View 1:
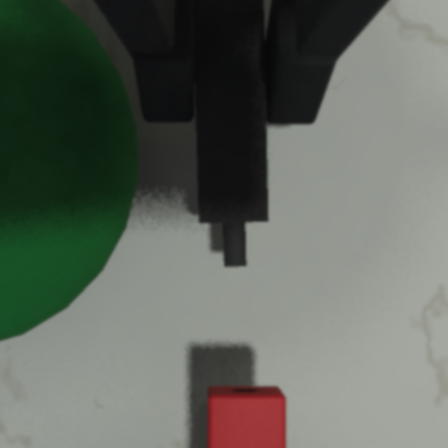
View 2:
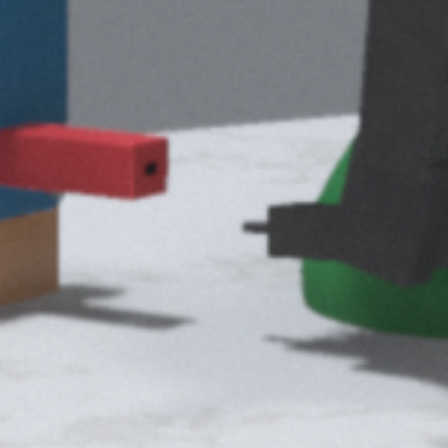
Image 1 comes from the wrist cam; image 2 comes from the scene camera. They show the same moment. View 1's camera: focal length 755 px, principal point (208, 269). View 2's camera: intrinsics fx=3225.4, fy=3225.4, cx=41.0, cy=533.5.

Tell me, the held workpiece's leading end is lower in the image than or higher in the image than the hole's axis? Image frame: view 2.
lower
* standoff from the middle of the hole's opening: 21 mm
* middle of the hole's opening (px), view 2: (151, 168)
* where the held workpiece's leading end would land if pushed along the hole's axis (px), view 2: (154, 215)
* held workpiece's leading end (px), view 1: (235, 266)
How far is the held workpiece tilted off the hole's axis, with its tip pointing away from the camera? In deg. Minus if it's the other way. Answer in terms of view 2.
-1
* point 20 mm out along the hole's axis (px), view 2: (238, 178)
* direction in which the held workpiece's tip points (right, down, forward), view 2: [-0.82, -0.11, 0.56]
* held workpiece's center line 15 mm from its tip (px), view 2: (315, 230)
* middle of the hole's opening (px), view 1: (245, 390)
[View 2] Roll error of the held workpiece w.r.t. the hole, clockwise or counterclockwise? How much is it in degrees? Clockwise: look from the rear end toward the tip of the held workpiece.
Can't tell exactly from this view: probably between 22° clockwise and 10° counterclockwise. A closer look or another angle would help.
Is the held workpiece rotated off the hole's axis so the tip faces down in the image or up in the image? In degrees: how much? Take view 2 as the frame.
down, 3°
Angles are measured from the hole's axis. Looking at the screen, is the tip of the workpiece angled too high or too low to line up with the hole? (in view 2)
Too low
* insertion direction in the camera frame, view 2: [-0.81, -0.16, 0.57]
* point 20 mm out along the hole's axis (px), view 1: (245, 273)
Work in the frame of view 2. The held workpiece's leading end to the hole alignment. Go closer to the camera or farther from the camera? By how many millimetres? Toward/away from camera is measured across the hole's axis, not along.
closer, 3 mm
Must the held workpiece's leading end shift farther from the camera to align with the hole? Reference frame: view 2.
no
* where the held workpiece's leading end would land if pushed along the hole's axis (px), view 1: (235, 382)
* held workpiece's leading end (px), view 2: (247, 226)
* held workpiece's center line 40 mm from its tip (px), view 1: (230, 46)
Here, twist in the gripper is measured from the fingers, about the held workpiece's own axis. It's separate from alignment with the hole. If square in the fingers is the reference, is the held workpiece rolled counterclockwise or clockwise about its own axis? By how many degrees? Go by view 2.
Can't tell exactly from this view: somewhere between 30° clockwise and 2° counterclockwise. I'd look again from closer, or from another side.
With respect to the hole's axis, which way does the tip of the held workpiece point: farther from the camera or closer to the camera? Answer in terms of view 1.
farther
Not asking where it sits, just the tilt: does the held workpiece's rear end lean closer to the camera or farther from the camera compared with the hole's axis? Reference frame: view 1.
closer
